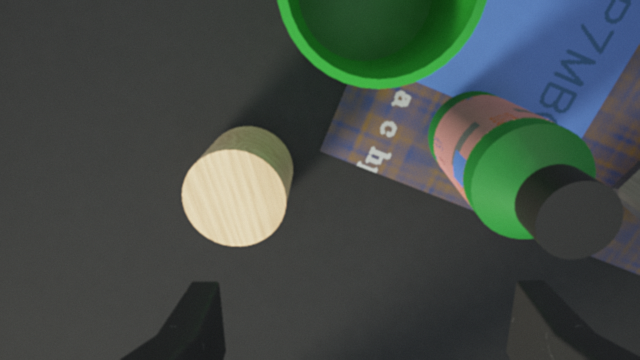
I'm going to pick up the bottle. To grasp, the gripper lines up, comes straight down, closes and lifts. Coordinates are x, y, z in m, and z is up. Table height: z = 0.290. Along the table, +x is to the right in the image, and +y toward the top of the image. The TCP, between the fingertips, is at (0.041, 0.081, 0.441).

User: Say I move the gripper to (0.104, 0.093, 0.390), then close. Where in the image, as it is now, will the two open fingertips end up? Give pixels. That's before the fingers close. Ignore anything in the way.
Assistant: (425, 204) and (639, 203)

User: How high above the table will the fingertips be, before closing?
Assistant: 0.100 m

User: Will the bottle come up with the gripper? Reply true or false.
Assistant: true

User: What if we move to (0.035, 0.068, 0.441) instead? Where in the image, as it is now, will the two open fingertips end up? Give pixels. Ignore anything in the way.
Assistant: (206, 357) and (484, 357)

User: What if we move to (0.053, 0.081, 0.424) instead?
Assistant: (275, 284) and (531, 283)

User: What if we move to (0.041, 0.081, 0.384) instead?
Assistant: (254, 227) and (455, 226)
